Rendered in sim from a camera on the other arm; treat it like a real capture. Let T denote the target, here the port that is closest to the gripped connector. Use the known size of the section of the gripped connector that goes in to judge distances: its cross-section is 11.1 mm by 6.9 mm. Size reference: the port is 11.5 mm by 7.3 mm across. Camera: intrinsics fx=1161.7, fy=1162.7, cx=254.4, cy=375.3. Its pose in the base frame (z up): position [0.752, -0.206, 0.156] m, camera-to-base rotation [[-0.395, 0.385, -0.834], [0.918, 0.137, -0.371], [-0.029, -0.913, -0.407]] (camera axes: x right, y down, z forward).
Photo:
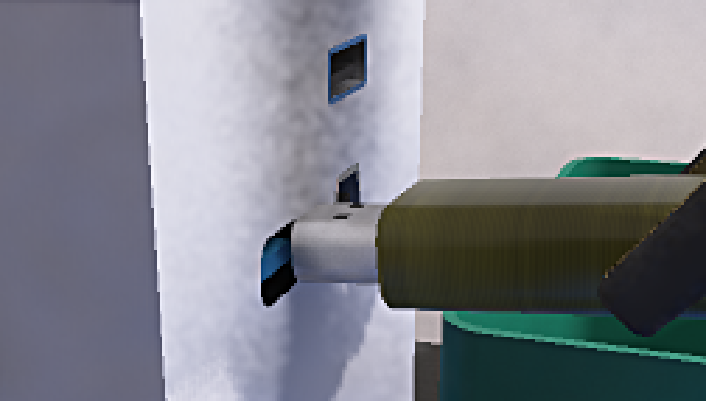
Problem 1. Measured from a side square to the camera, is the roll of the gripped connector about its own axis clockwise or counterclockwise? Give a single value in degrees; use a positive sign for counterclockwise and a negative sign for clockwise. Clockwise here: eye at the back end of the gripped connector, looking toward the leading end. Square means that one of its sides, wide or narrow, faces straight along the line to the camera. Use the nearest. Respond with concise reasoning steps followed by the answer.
Across its leading end, its midline runs from [306, 211] to [312, 273]
Square to the camera, that would run from [309, 210] to [308, 274]
So it's rolled about 15° counterclockwise
=> +15

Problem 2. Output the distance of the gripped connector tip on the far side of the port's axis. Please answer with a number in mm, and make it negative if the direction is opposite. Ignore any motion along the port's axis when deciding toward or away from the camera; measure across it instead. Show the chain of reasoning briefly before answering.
Leading end at [309, 242], port at [281, 262]
Gap along the axis ≈ 0.5 mm
Pushed straight in, it lands at [305, 242]
Its miss has a component of 21.0 px away from the camera
Scale that way ≈ 3.33 px/mm
Offset = 21.0 / 3.33 = 6.3 mm
=> +6.3

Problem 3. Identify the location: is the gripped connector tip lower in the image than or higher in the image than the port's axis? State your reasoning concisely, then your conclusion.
Leading end at [309, 242], port at [281, 262]
Gap along the axis ≈ 0.5 mm
Pushed straight in, it lands at [305, 242]
Its miss has a component of 22.5 px up in the image
Scale that way ≈ 9.51 px/mm
Offset = 22.5 / 9.51 = 2.4 mm
=> higher

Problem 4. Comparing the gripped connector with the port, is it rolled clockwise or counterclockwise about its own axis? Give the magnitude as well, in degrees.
clockwise, 1°

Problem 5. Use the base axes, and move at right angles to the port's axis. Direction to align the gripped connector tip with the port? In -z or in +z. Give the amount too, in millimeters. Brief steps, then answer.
Move down in the image ≈ 2.4 mm, along [0.33, 0.00, -0.94]
Move away from the camera ≈ -6.3 mm, along [-0.94, 0.00, -0.33]
z: 2.4 × -0.94 + -6.3 × -0.33 = -0.2 mm
=> -z, 0.2 mm

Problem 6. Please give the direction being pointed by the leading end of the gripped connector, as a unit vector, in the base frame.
[0.00, -1.00, -0.09]

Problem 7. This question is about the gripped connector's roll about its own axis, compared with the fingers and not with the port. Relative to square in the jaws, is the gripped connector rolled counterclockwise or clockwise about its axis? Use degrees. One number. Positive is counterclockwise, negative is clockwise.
+3

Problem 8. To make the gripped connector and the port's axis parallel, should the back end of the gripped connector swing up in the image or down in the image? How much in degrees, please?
down, 5°

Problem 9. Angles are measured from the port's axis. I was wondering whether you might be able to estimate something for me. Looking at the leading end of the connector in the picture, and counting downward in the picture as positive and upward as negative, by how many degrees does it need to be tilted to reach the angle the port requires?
-5°

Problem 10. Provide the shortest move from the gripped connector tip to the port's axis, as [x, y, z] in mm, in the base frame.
[6.7, 0.0, -0.1]

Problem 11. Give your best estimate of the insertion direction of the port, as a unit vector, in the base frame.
[0.00, -1.00, 0.00]

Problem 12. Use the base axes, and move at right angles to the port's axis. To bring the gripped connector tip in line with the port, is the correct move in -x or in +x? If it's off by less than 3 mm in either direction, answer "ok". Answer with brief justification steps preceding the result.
Move down in the image ≈ 2.4 mm, along [0.33, 0.00, -0.94]
Move away from the camera ≈ -6.3 mm, along [-0.94, 0.00, -0.33]
x: 2.4 × 0.33 + -6.3 × -0.94 = 6.7 mm
=> +x
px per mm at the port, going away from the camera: 3.5
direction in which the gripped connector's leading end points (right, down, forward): [-0.91, -0.05, 0.41]
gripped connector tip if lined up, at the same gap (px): [286, 263]
